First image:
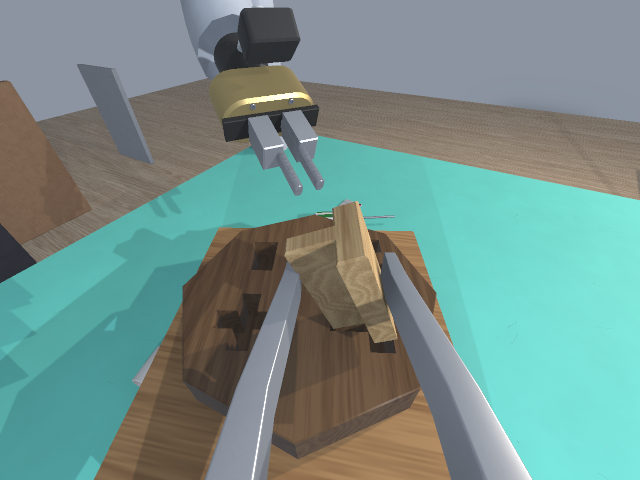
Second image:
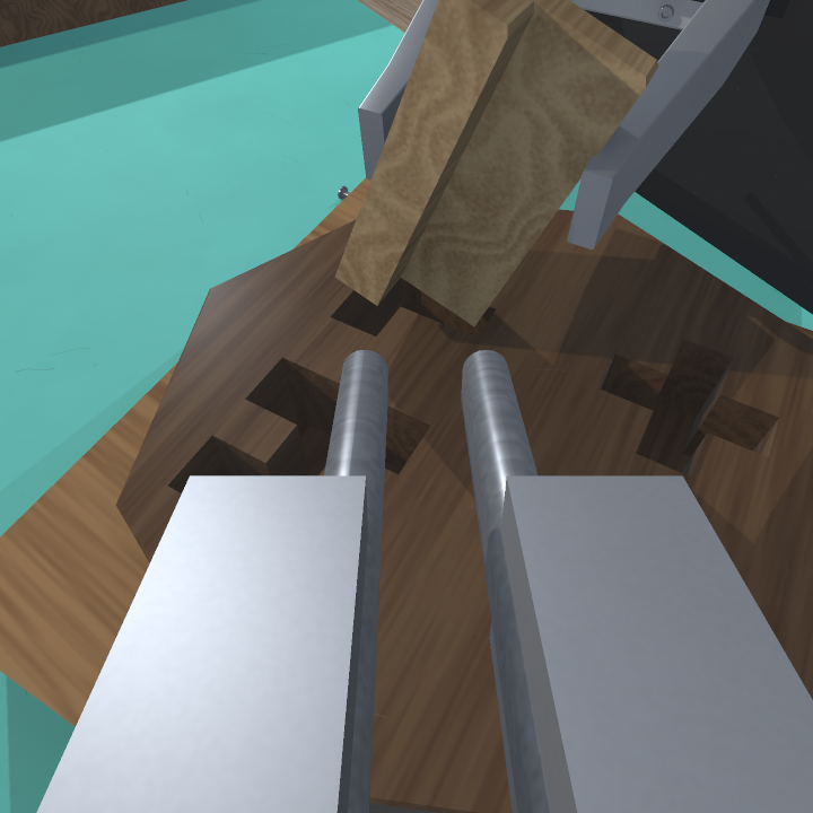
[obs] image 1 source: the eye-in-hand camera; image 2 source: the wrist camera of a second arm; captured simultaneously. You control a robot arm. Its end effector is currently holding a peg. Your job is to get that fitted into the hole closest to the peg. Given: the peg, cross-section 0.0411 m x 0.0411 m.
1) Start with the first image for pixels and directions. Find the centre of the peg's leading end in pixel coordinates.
[361, 316]
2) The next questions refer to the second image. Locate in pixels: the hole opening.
[424, 298]
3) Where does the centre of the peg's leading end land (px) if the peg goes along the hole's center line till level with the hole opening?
[423, 298]
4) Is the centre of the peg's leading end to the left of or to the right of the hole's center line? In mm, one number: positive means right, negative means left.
-0.4
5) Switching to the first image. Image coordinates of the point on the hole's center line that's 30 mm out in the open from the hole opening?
[364, 296]
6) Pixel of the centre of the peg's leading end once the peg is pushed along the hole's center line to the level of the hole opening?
[360, 322]
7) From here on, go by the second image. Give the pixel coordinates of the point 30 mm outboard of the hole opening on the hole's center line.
[427, 219]
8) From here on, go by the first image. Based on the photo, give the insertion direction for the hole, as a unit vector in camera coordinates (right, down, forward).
[0.00, 0.76, 0.65]
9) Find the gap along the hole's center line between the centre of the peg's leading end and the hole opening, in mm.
7.9 mm
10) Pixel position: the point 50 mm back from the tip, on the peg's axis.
[341, 274]
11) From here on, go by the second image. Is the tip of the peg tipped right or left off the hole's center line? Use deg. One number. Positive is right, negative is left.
-19
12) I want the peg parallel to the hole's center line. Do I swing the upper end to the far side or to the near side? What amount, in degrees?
far side, 5°
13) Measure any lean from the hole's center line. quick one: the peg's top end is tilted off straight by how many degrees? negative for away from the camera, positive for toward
+5°
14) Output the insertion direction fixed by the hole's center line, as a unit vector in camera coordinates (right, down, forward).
[0.00, 0.60, 0.80]
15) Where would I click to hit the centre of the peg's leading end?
[424, 279]
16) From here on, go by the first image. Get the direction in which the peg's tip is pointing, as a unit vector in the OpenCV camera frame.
[0.34, 0.67, 0.66]
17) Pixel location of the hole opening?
[360, 323]
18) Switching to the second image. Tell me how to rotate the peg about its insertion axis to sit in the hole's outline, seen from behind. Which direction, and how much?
Clockwise, 2 degrees
